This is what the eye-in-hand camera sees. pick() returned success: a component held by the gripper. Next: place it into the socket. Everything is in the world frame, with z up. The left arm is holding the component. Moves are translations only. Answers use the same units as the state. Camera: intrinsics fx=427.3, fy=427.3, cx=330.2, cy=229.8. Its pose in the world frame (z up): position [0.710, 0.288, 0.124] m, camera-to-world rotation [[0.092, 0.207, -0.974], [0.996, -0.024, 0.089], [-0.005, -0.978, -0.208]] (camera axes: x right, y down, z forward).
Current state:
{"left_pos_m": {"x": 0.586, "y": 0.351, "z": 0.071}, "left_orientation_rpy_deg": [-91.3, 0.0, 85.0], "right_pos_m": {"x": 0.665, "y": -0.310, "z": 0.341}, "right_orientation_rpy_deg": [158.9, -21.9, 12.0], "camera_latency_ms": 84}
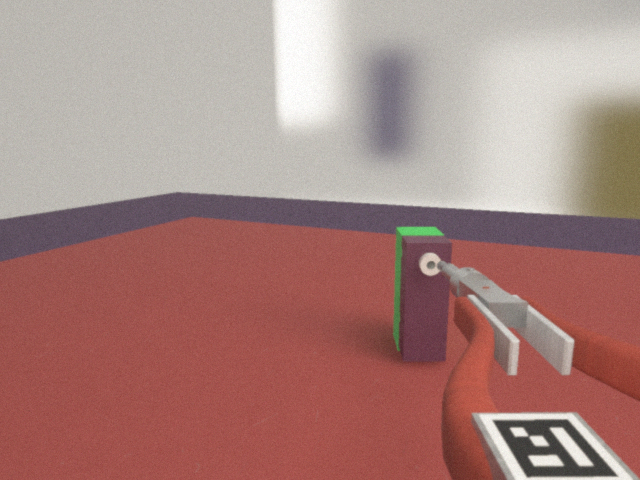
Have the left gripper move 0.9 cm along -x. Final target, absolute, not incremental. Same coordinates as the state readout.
{"x": 0.577, "y": 0.351, "z": 0.071}
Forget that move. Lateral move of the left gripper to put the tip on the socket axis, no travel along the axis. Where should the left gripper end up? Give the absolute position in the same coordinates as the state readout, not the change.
{"x": 0.586, "y": 0.352, "z": 0.063}
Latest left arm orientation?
[-91.3, 0.0, 85.0]
